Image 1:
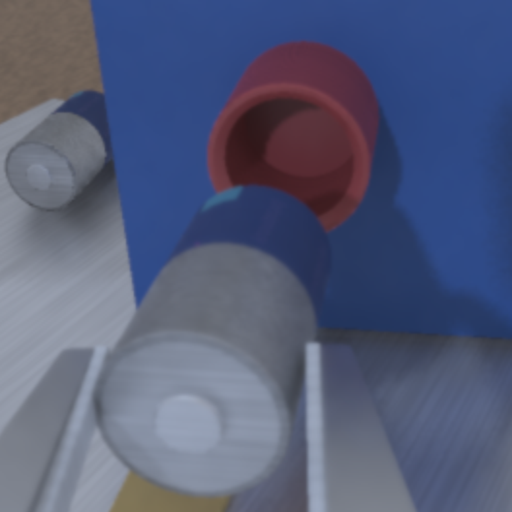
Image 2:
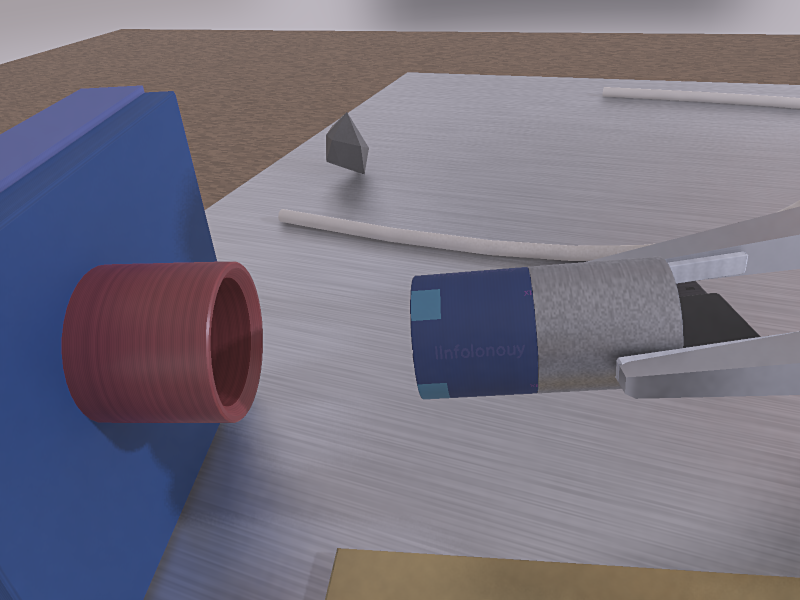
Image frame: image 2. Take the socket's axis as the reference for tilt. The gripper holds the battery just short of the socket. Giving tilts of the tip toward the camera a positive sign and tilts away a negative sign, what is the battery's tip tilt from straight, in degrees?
-2°

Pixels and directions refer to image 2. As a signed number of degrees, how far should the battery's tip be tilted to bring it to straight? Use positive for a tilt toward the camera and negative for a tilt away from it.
+2°

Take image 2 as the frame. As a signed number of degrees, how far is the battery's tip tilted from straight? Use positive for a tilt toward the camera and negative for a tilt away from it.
-2°

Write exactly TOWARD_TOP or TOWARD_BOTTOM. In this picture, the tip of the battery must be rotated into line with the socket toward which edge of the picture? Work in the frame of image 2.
TOWARD_TOP

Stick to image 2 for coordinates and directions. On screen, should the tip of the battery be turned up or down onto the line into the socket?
up

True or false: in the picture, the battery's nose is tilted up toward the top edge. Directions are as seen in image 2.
False
